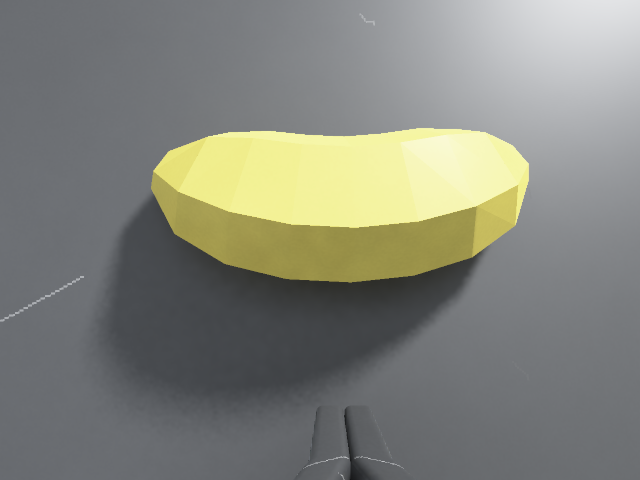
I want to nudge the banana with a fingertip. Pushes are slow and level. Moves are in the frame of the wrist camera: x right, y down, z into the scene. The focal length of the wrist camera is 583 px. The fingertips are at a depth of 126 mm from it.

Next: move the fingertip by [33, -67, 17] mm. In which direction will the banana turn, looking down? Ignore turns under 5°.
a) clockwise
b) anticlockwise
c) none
b
